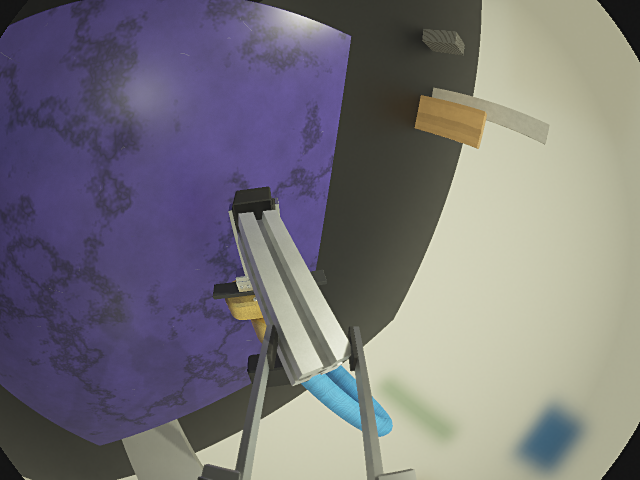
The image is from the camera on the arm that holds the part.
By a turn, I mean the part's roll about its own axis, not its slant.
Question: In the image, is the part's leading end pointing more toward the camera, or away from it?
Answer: Away

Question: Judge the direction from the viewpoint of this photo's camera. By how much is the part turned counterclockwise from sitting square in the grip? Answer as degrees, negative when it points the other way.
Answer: -14.5
